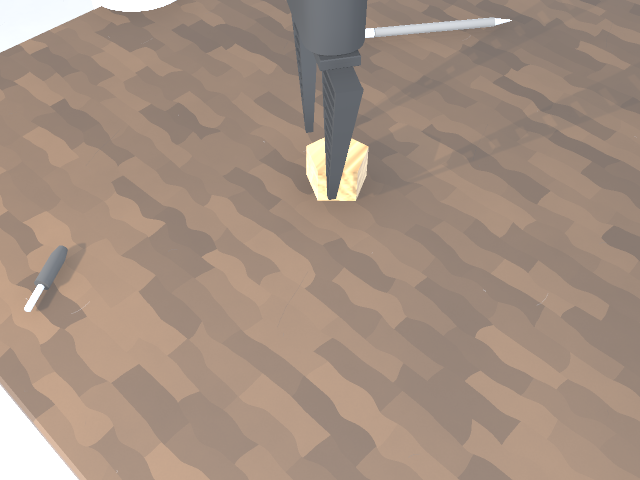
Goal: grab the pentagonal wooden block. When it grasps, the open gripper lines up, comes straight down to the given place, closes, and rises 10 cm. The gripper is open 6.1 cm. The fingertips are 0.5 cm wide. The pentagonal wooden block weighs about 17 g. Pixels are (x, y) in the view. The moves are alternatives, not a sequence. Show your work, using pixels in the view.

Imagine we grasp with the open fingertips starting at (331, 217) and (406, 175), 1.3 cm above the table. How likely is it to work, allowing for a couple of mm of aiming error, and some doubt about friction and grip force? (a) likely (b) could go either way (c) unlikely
Way in: clear.
Between the pads: nothing. They close 0.9 cm to the side of it.
Answer: c

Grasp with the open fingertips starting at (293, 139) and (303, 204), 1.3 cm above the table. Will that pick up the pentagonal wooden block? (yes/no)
Way in: clear.
Between the pads: nothing. They close 0.4 cm to the side of it.
Answer: no

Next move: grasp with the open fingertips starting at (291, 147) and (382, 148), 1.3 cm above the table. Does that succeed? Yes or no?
Way in: clear.
The fingers overlap it by 1.3 cm from their tips.
They meet a corner or a slope.
That's too steep for friction to hold.
Answer: No

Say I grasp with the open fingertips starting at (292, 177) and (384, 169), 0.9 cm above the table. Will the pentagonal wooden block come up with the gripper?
Way in: clear.
The fingers overlap it by 1.7 cm from their tips.
Width at the pads: 3.7 cm
Once gripped, the pads press on it about 20° from head-on.
Weight: about 17 g
Center of mass: (337, 168), 0.1 cm horizontally from the middle of where it's gripped
The pads can hold that.
Answer: Yes

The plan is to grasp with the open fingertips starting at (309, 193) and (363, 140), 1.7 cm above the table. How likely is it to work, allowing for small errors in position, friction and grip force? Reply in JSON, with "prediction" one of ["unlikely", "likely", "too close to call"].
Way in: clear.
The fingers overlap it by 0.9 cm from their tips.
Width at the pads: 3.7 cm
Once gripped, the pads press on it head-on.
Weight: about 17 g
Center of mass: (337, 168), 0.2 cm horizontally from the middle of where it's gripped
The pads can hold that.
Answer: {"prediction": "likely"}

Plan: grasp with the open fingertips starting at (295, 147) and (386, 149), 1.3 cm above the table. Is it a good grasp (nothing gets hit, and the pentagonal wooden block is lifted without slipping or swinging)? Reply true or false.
Way in: clear.
The fingers overlap it by 1.3 cm from their tips.
They only catch its edge, so the first finger pushes it aside.
Answer: false
